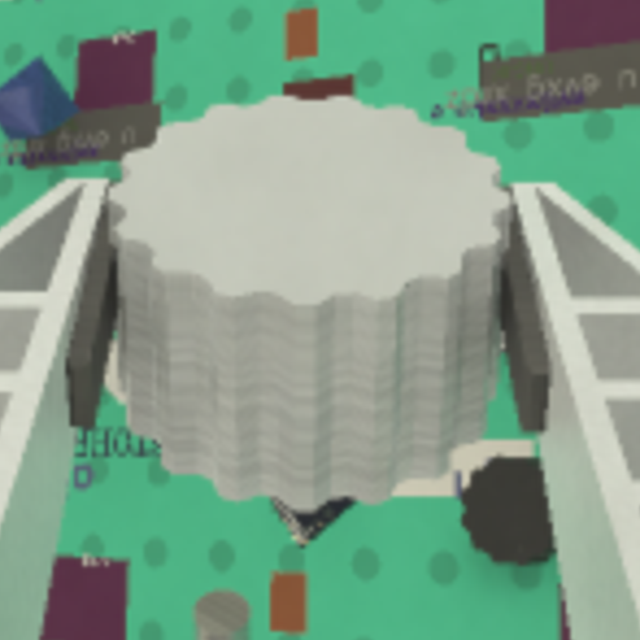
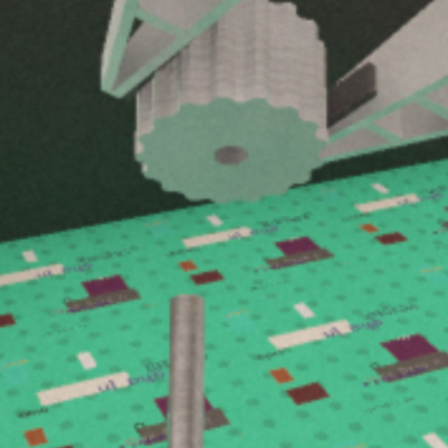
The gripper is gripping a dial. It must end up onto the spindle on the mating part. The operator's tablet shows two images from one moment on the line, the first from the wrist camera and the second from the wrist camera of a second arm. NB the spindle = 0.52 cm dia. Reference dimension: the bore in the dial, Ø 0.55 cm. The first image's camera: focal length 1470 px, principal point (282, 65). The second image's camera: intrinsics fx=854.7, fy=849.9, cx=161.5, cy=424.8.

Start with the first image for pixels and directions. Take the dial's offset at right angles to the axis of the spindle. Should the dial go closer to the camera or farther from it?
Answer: Farther
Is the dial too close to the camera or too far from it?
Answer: Too close
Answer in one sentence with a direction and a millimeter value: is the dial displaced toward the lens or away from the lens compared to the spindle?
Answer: It is displaced 0.8 mm toward the lens.
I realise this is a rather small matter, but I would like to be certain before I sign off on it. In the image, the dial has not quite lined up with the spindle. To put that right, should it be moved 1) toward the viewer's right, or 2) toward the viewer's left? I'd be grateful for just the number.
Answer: 2
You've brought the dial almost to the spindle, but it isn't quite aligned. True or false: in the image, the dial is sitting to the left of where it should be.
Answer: False
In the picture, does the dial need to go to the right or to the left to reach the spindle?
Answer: It needs to go to the left.
